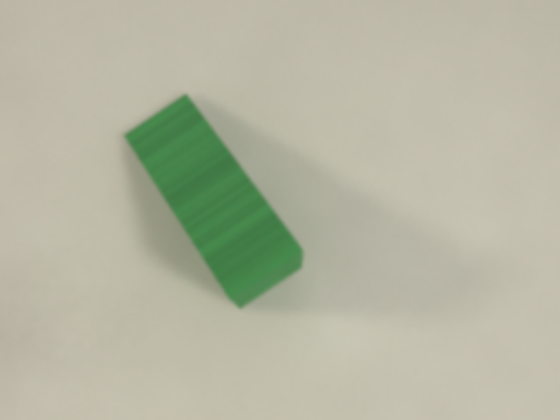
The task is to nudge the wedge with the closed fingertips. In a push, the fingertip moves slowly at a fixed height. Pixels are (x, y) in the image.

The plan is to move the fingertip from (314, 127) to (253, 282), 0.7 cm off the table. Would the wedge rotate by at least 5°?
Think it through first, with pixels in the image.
In the image, it goes mostly down.
The center of mass is at (226, 220). Projected to the push's height, it's at (228, 224).
The push's line passes right of the center of mass.
Pushing down, right of the center of mass, turns it clockwise.
Answer: Yes.
